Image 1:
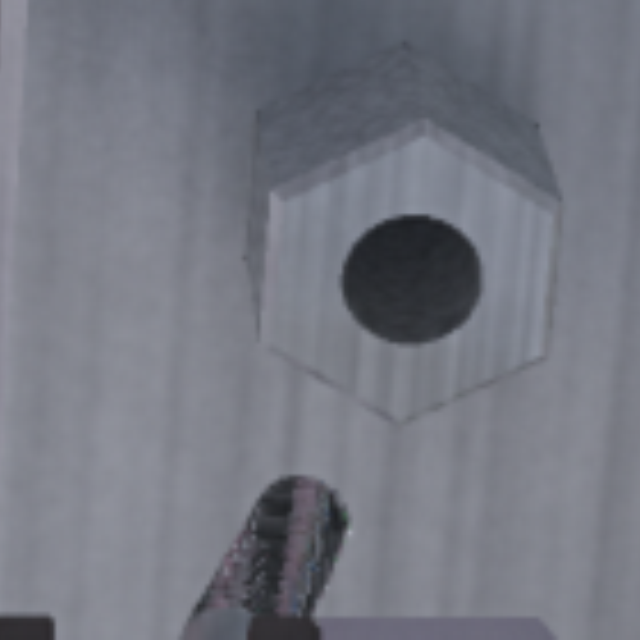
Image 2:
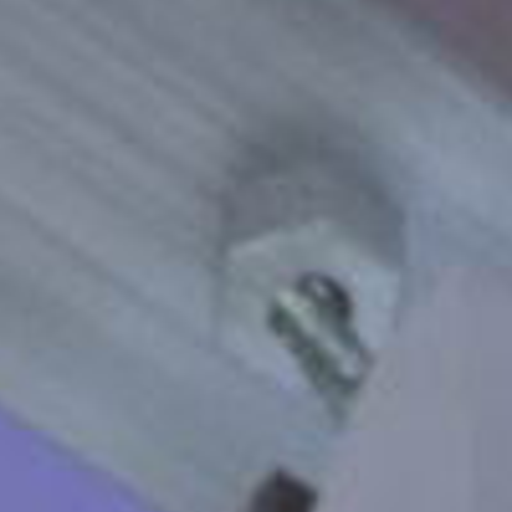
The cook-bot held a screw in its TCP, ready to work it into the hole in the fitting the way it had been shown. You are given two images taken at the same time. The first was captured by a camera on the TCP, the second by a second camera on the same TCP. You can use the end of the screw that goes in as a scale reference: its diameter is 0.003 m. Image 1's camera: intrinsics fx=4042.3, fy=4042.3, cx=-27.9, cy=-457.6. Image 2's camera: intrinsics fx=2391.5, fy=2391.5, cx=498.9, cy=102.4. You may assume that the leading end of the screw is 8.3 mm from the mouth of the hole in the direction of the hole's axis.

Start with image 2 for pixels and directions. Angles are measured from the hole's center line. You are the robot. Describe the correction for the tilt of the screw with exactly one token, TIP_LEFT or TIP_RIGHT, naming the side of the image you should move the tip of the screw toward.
TIP_RIGHT

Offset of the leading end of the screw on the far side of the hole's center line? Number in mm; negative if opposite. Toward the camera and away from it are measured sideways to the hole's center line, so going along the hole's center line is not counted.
-6

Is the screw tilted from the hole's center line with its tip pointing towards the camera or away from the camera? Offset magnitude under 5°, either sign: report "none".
none

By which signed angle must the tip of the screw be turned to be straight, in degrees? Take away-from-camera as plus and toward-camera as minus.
-3°
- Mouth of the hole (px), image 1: (412,280)
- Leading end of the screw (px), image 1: (302,521)
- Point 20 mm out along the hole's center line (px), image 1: (489,601)
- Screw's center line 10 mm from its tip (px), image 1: (248,624)
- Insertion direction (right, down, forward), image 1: [0.00, -0.26, 0.97]
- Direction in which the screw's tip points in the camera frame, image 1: [0.23, -0.05, 0.97]
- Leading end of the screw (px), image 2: (296,304)
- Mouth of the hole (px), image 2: (309,311)
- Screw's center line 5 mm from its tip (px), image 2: (330,354)
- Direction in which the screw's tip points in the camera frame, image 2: [-0.38, -0.38, 0.84]
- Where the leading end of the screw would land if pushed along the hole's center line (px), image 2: (295,216)
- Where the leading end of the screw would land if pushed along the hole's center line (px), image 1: (281,393)

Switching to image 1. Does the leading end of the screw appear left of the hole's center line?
Yes

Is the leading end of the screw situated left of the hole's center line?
Yes

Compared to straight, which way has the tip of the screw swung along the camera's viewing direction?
Away from the camera

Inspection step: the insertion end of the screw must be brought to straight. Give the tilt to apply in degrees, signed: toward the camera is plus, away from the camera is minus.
15°
